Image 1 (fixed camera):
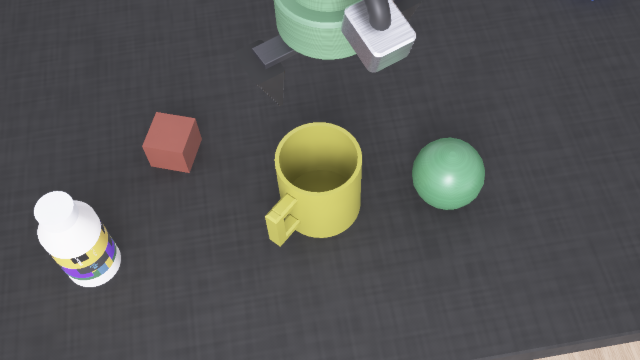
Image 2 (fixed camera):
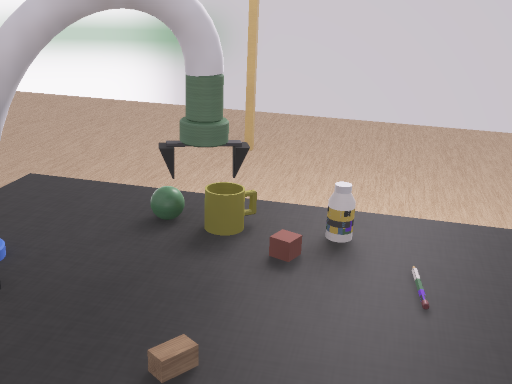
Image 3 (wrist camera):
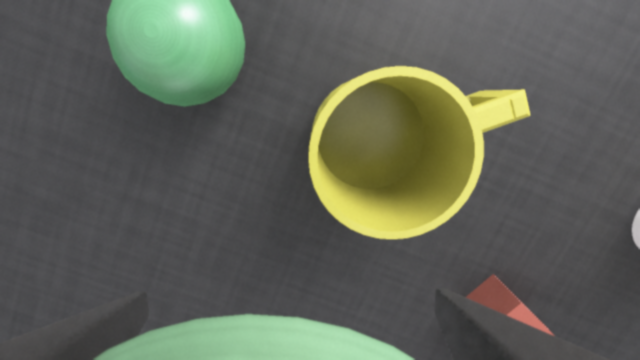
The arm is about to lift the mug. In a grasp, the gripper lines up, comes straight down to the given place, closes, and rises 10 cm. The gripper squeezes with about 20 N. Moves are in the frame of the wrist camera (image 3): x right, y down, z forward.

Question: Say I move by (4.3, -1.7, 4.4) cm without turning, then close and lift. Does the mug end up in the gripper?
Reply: No

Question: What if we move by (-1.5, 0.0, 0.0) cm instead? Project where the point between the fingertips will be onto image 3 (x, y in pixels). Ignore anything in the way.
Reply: (249, 302)

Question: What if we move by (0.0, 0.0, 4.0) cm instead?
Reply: (298, 271)

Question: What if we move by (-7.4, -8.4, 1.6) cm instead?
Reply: (106, 73)

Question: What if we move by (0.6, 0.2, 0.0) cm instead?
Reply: (307, 306)

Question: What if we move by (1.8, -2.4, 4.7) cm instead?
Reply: (336, 217)

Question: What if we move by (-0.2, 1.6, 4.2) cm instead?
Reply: (293, 304)

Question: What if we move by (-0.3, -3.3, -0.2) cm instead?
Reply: (281, 208)
